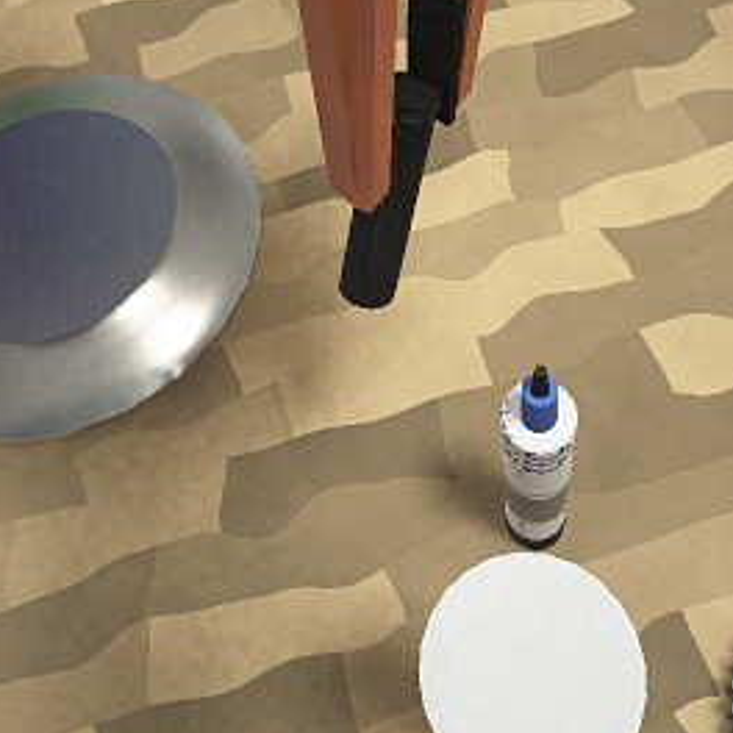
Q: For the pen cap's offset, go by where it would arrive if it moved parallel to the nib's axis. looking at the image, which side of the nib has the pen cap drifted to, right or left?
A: left
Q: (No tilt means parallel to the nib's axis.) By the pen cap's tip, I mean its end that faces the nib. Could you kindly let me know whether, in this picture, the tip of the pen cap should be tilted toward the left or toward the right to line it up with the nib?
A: The tip should be tilted toward the right.
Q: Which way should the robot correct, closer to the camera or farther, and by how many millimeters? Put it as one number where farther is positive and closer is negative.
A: -19 mm
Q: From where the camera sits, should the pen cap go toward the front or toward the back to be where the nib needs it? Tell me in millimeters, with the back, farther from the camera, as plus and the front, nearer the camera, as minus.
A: -19 mm
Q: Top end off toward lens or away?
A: away
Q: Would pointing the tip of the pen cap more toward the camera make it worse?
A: Yes
